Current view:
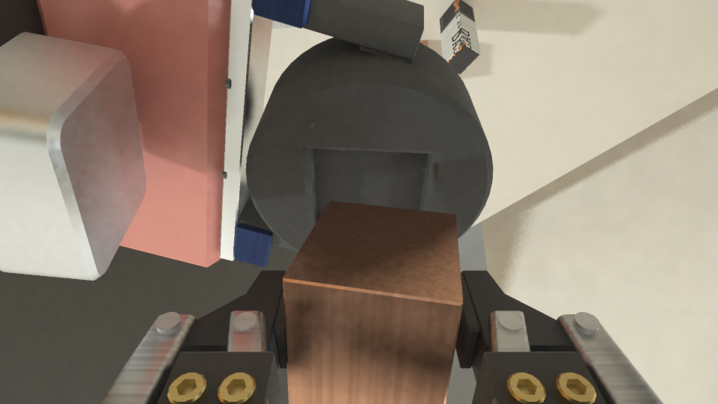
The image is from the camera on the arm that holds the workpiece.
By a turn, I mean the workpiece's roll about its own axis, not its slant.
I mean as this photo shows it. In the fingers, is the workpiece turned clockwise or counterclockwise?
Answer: Clockwise
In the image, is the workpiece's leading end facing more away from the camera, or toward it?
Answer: Away
